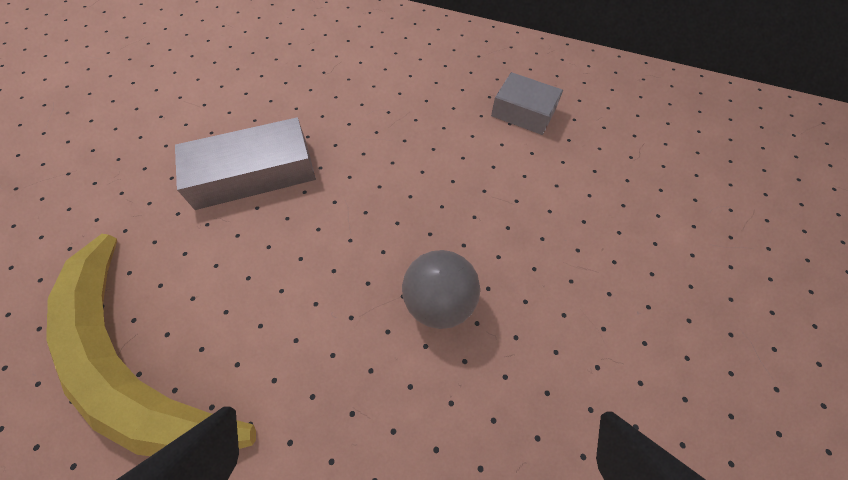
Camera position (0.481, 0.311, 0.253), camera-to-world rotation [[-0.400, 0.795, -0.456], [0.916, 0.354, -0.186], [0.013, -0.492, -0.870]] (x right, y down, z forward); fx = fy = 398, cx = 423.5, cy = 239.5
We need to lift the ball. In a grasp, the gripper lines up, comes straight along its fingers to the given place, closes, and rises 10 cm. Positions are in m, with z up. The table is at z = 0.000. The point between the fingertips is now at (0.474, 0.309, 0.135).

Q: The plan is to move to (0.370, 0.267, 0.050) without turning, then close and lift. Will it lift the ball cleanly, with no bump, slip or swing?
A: No.

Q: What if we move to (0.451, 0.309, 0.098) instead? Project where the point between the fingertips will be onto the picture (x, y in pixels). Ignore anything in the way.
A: (443, 377)
